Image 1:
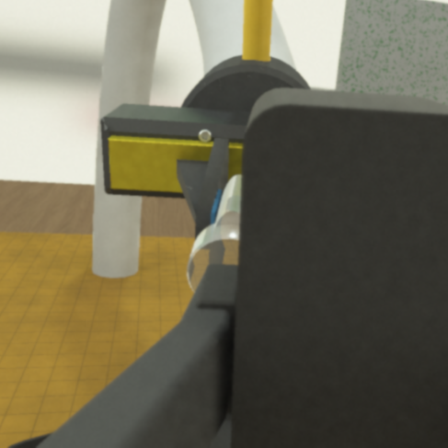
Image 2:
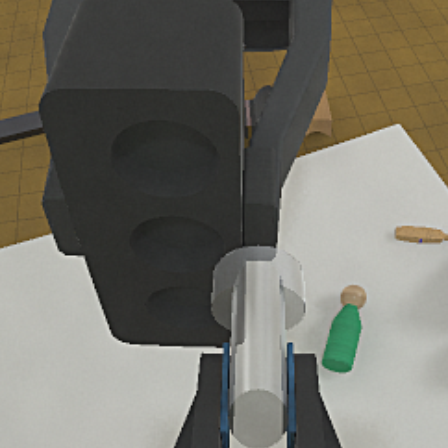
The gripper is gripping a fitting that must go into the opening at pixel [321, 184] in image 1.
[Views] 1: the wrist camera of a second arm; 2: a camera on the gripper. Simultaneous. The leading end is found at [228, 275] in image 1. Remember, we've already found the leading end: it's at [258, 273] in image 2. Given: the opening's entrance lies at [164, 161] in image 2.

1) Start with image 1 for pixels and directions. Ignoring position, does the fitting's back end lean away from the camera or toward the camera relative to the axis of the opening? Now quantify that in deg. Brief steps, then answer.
Leading end at [228, 275]
30 mm back along its center line: [236, 229]
If it were straight, that would be at [235, 236]
The difference has a component of 7.4 px toward the camera
At about 3.11 px/mm, that's 7.4 / 3.11 = 2.4 mm
Its back end leans asin(2.4 / 30) = 5° that way, so its leading end points away from the camera
Final answer: 5° toward
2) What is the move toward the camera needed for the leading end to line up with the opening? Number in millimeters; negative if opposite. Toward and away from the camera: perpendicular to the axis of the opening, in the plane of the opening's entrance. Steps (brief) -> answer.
Image 1: leading end at [228, 275], opening at [321, 184]
Image 2: leading end at [258, 273], opening at [164, 161]
Let g be the gap along the axis, d the offset away from image 1's camera, and s the offset to the right in image 1
s ≈ -22.3 mm
In image 1 it looks -13.2 mm out along the axis: 0.25 g - 0.9 d - 0.35 s = -13.2
In image 2 it looks 23.3 mm out along the axis: 0.73 g + 0.68 d + 0.09 s = 23.3
Solving: g = 10.3 mm, d = 26.2 mm
Final answer: +26.2
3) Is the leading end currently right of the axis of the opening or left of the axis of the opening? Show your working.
Leading end at [228, 275], opening at [321, 184]
Gap along the axis ≈ 10.4 mm
Pushed straight in, it lands at [225, 292]
Its miss has a component of 97.5 px left
Scale that way ≈ 4.36 px/mm
Offset = 97.5 / 4.36 = 22.4 mm
Final answer: left
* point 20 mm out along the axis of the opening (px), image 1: [315, 165]
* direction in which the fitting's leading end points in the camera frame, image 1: [0.03, 0.37, -0.93]
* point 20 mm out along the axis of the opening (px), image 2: [154, 233]
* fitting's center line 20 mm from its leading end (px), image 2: [258, 343]
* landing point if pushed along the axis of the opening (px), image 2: [258, 238]
